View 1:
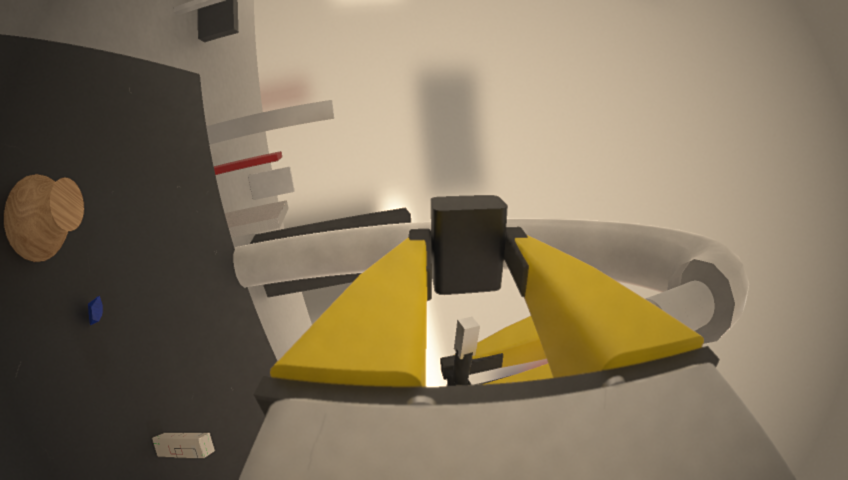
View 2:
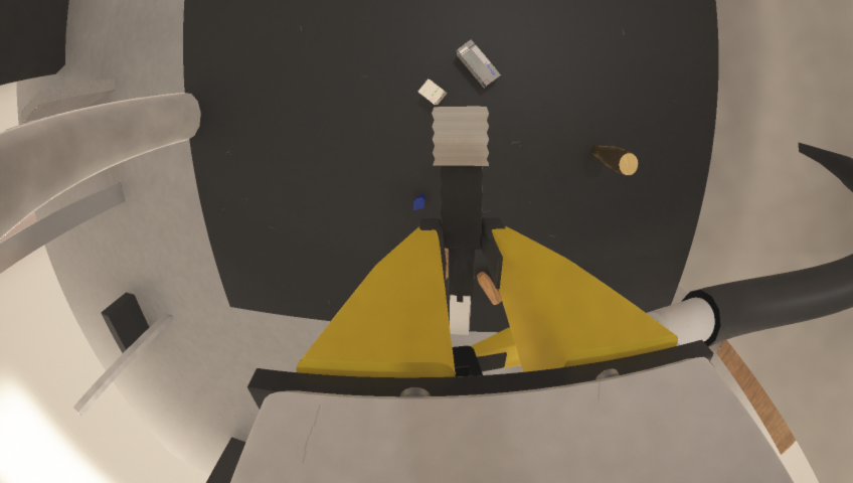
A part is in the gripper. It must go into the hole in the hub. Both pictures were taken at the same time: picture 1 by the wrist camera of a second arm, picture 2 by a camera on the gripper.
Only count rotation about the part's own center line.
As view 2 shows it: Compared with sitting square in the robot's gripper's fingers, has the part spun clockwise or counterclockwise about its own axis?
Clockwise
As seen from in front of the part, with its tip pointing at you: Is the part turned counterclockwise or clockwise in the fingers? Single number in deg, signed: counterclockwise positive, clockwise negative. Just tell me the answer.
10.4
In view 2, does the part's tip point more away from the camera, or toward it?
Away
